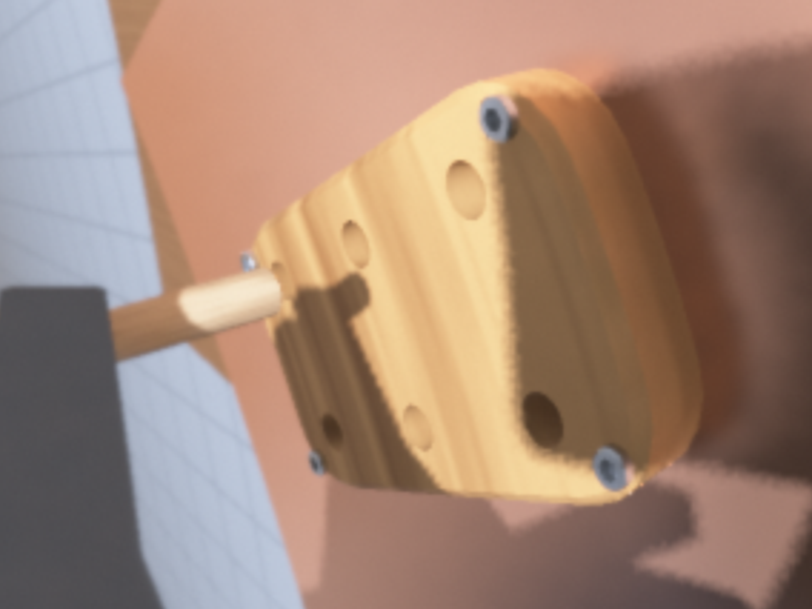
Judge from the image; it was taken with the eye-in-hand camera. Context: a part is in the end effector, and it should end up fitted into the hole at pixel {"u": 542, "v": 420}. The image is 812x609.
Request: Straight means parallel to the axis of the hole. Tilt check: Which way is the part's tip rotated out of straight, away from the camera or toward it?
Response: The tip is rotated 7.4° away from the camera.

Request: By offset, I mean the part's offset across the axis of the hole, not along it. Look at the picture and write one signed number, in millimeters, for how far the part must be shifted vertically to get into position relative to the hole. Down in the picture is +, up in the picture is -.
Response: +25.1 mm

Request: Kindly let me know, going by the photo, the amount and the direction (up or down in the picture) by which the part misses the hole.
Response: Up, 25.1 mm

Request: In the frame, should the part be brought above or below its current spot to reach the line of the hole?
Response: Below

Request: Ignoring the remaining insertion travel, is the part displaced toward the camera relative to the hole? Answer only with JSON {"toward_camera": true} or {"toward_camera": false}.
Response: {"toward_camera": false}

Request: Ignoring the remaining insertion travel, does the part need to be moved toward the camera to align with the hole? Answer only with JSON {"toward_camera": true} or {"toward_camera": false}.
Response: {"toward_camera": true}

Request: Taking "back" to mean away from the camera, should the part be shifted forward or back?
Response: forward
